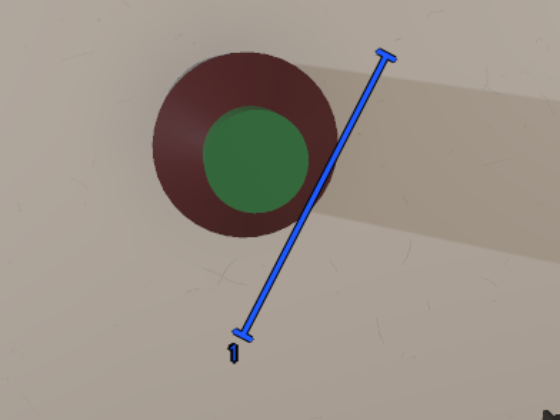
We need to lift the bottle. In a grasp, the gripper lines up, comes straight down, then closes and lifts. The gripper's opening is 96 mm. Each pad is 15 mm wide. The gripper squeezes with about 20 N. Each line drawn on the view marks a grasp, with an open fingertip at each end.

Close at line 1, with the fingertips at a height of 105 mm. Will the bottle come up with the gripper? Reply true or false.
false
